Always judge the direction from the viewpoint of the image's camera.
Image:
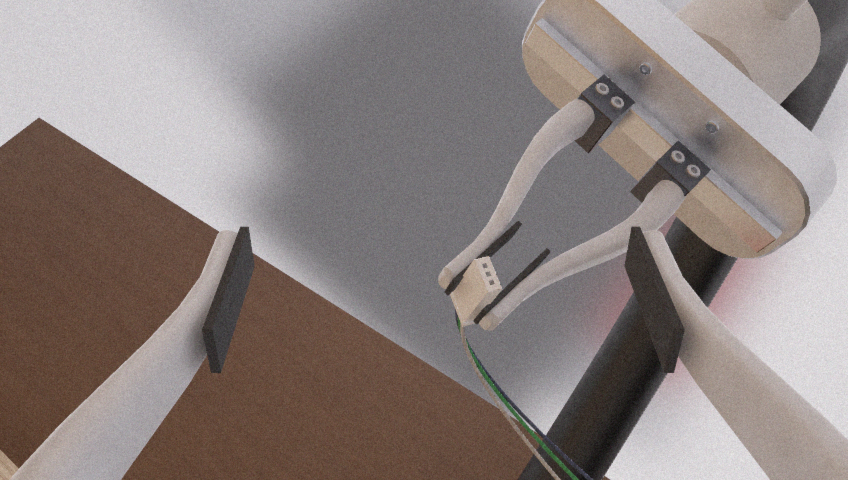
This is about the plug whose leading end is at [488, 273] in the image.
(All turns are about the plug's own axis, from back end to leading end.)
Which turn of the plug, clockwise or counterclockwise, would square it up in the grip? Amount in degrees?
Counterclockwise, 26 deg
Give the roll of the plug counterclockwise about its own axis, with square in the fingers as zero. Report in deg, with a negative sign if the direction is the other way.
-26
